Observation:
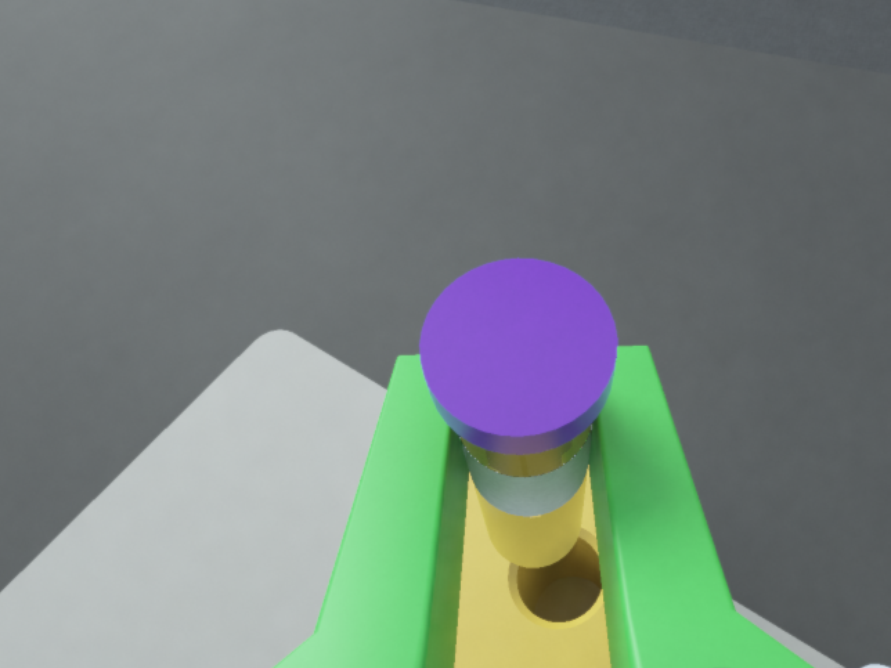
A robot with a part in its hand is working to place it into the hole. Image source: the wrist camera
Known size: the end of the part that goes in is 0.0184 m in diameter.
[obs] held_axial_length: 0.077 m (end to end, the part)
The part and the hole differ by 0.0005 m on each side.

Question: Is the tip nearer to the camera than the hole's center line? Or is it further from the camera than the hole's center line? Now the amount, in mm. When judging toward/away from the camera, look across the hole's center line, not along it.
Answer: 2.2 mm further
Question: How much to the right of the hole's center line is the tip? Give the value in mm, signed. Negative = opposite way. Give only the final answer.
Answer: -1.5
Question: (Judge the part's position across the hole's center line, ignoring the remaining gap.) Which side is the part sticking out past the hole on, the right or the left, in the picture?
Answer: left
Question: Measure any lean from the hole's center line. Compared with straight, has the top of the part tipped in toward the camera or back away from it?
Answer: It has tipped 8 degrees in toward the camera.
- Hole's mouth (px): [559, 574]
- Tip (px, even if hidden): [534, 519]
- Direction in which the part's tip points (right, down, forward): [-0.01, 0.53, 0.85]
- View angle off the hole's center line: 18°
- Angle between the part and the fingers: 61°
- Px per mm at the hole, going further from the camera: 4.6
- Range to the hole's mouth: 18.7 cm
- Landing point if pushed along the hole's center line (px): [549, 566]
